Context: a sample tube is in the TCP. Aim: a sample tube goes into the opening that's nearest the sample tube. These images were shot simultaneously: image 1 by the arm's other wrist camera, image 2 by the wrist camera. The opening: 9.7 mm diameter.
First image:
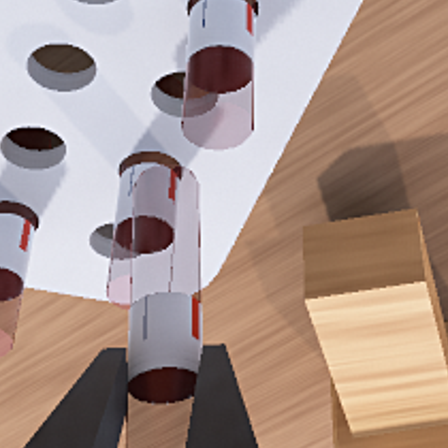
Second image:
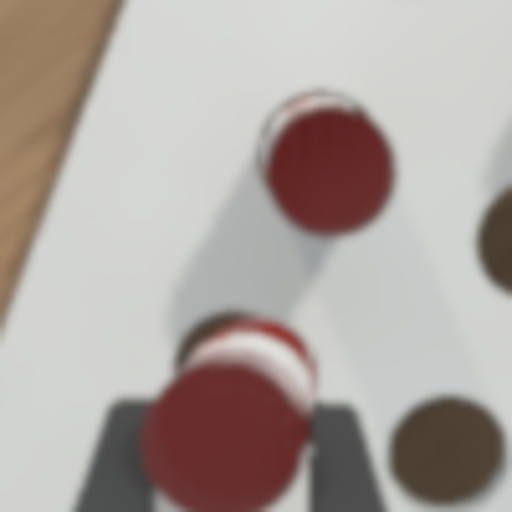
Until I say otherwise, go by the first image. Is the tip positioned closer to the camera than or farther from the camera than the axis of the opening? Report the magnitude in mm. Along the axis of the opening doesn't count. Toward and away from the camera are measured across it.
2.0 mm farther
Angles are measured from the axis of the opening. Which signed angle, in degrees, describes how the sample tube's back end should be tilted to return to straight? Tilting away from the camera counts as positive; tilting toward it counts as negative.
-3°
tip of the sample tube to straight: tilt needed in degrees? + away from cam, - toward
+3°
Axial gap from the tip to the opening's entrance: 13.7 mm
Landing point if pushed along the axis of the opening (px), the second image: (257, 350)
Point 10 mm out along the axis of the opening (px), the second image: (233, 394)
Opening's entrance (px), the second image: (233, 372)
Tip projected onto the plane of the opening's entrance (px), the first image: (173, 103)
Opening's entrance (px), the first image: (184, 94)
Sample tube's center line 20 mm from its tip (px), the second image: (242, 408)
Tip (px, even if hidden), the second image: (258, 378)
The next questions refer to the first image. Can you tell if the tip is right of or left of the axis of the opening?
Left
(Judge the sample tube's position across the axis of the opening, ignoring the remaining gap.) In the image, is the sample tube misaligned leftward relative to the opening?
Yes
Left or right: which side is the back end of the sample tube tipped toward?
Right
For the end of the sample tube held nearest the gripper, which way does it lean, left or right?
right
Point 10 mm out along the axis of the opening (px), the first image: (180, 150)
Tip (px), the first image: (166, 181)
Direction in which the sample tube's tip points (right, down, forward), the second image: [0.05, -0.11, 0.99]
